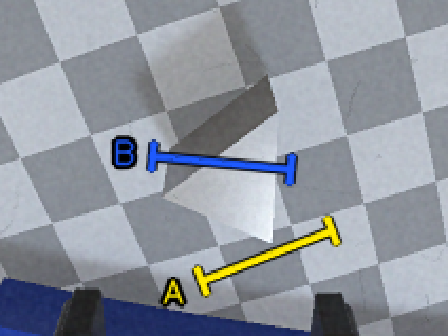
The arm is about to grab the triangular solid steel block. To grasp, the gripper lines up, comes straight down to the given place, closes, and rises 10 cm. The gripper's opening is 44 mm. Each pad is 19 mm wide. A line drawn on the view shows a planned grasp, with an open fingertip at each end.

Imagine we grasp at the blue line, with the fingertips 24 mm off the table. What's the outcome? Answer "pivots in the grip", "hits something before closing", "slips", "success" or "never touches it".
success
